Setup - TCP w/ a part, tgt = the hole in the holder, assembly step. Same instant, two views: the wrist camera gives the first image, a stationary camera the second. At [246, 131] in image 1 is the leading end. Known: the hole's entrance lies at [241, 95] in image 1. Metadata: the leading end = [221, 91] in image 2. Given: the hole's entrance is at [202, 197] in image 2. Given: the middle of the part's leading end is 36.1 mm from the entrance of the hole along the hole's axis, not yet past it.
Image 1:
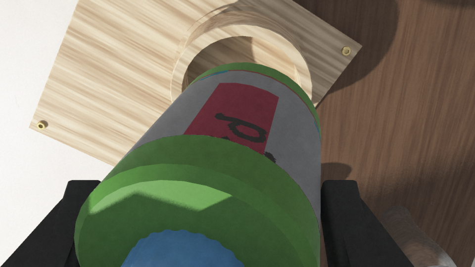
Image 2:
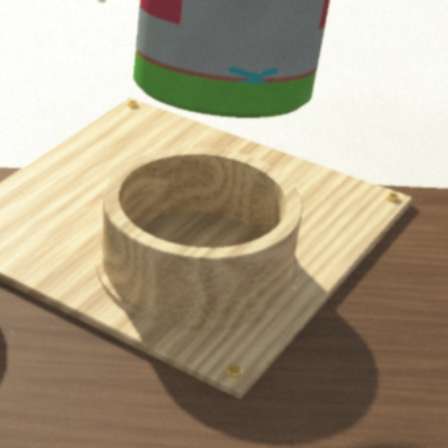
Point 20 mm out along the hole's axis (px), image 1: [241, 116]
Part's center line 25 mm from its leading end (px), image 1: [231, 169]
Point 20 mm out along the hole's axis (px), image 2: [207, 139]
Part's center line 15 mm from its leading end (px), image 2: [228, 36]
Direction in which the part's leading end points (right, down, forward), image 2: [-0.07, 0.86, 0.50]
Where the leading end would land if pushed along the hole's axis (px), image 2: [210, 201]
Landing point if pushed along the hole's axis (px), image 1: [244, 90]
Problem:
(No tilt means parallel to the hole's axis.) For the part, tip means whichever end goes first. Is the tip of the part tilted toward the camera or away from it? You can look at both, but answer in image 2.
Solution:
toward
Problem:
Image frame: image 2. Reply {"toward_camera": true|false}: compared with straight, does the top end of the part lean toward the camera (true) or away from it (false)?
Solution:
{"toward_camera": false}
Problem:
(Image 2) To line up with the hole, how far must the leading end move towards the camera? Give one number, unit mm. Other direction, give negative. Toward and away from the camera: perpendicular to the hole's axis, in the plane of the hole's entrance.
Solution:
-1.3
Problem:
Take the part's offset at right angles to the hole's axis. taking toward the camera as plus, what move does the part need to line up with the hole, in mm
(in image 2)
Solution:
-1.3 mm
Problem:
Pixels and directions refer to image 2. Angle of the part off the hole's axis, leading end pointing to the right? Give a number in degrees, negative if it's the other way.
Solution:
-2
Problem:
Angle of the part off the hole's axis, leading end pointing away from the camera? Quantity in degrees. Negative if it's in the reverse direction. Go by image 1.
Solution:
3
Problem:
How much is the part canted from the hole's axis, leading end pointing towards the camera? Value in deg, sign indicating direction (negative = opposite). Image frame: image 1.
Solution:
-3
